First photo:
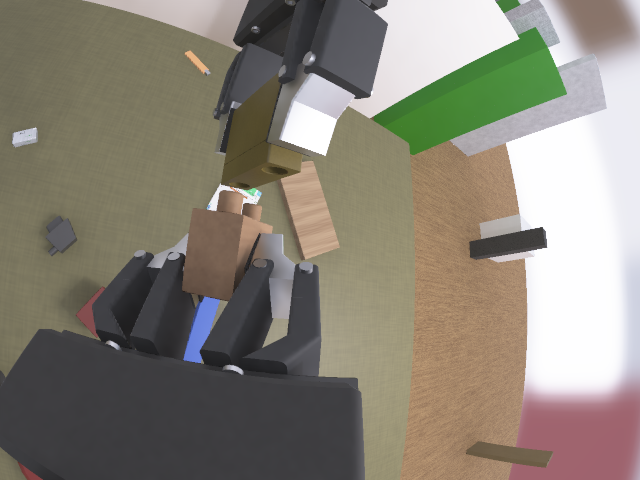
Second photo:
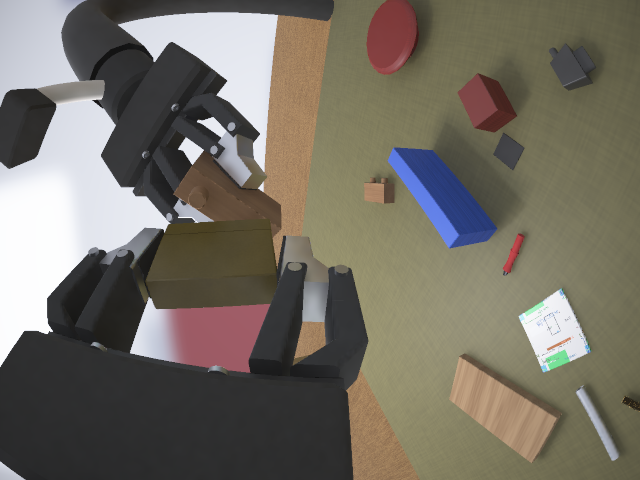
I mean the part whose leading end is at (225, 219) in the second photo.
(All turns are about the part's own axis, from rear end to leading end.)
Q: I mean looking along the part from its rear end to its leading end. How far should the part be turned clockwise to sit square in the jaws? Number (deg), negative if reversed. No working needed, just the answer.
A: 0
